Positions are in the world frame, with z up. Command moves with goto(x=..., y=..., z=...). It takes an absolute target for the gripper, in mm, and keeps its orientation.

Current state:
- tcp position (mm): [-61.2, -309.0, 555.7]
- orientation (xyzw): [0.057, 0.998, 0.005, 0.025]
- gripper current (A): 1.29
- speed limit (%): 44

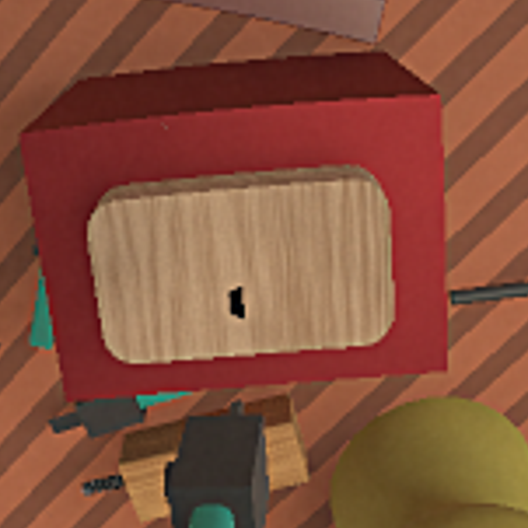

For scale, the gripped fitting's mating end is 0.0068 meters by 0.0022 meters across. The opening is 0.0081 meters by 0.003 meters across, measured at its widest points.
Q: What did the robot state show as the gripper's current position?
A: [-61.2, -309.0, 555.7]
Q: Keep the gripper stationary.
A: goto(x=-61.2, y=-309.0, z=555.7)
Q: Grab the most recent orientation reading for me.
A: [0.057, 0.998, 0.005, 0.025]
